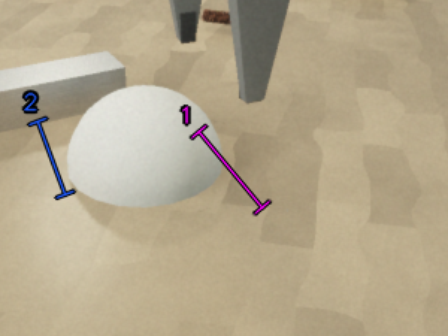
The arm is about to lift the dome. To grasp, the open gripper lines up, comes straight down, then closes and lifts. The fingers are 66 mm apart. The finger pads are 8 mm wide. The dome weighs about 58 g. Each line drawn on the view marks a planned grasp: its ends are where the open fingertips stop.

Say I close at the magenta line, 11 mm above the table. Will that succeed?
No
